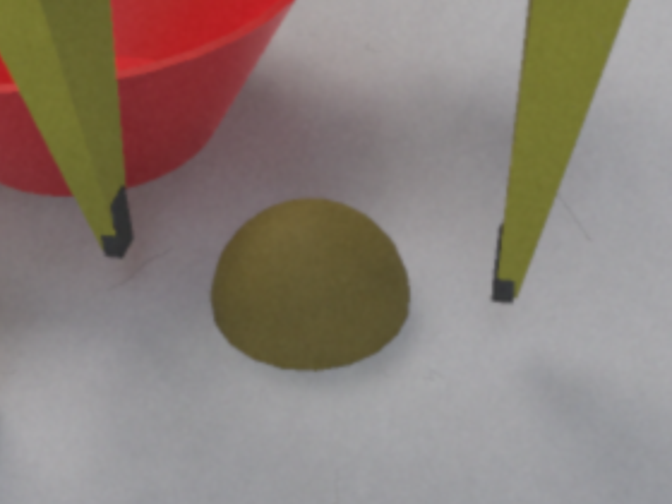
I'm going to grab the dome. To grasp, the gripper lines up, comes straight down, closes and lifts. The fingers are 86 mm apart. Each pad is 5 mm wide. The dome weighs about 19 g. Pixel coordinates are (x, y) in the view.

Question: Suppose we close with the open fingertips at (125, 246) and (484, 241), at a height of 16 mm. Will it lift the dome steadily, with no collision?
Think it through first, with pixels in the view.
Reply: Way in: clear.
The fingers overlap it by 9 mm from their tips.
They meet a corner or a slope.
That's too steep for friction to hold.
Answer: No
